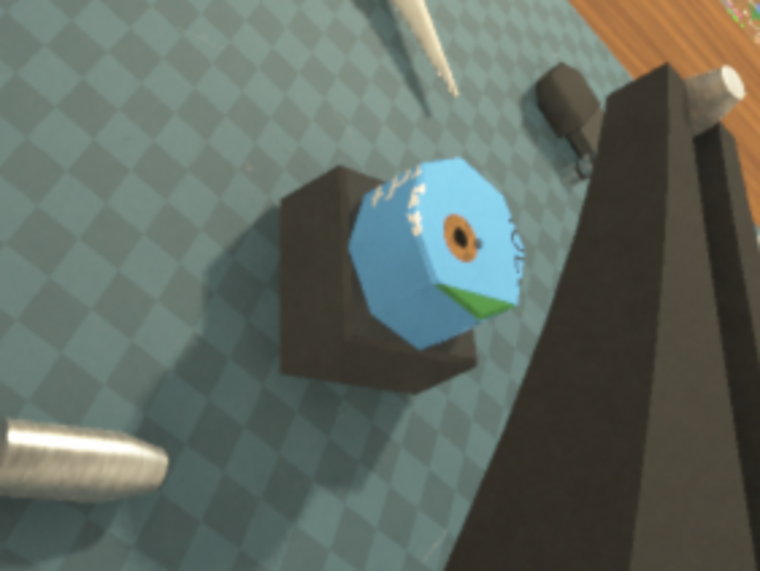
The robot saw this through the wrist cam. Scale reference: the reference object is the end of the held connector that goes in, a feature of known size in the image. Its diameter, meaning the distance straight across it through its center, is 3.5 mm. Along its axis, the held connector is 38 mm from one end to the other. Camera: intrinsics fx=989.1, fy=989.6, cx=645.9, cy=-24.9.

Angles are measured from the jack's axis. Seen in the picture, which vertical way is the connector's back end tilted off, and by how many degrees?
Up, 2°

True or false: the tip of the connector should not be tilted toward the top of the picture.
False

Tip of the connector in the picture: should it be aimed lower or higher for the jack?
higher

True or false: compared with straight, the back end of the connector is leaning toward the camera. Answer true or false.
true
